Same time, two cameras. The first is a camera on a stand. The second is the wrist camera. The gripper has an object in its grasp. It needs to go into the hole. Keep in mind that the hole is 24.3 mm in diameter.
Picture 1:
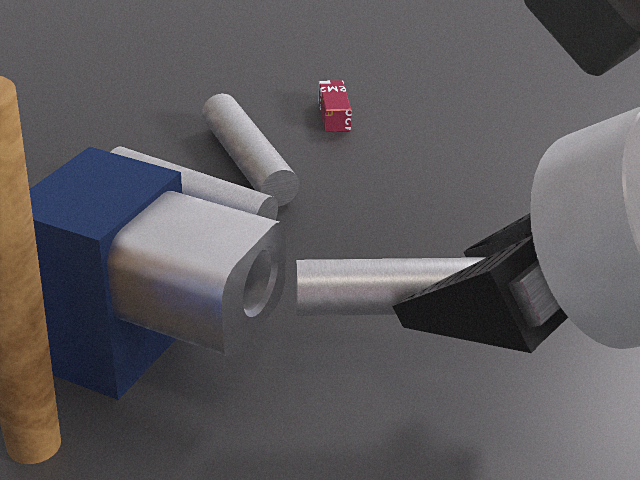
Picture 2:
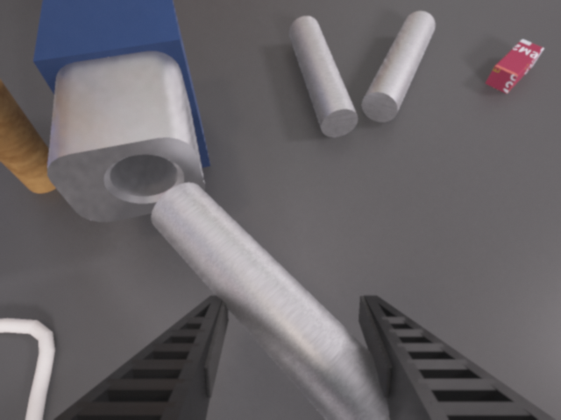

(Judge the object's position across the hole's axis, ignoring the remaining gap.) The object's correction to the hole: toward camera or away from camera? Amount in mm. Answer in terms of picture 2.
Toward camera, 3.8 mm.

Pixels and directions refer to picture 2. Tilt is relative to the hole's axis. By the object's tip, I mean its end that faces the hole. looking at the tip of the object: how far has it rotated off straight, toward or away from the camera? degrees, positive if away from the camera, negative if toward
+6°

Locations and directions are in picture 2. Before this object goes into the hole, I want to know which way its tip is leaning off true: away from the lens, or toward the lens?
Away from the lens

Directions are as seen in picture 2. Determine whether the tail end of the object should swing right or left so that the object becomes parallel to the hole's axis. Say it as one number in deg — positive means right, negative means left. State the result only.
-28

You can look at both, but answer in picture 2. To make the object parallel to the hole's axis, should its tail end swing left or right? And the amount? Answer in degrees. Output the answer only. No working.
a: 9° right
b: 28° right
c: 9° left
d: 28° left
d

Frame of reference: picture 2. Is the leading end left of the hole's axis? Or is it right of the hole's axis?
right
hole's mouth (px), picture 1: (261, 281)
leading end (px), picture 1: (296, 288)
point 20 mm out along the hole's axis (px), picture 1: (307, 296)
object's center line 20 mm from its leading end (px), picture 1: (347, 287)
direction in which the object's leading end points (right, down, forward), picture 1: [-1.00, 0.01, -0.05]
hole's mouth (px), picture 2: (145, 180)
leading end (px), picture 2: (177, 206)
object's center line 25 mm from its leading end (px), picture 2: (219, 249)
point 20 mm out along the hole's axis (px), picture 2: (149, 225)
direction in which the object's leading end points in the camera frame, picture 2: [-0.69, -0.61, 0.40]
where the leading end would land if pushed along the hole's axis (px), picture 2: (174, 184)
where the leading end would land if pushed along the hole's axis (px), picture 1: (272, 280)

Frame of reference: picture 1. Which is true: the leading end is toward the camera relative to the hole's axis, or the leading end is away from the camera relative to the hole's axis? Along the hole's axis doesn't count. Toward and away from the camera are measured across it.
away

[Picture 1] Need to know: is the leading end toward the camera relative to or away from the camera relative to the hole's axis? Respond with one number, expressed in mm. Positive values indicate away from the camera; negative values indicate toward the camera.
11.0

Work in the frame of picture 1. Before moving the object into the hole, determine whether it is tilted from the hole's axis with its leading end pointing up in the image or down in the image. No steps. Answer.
down

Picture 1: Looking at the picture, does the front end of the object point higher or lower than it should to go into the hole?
lower
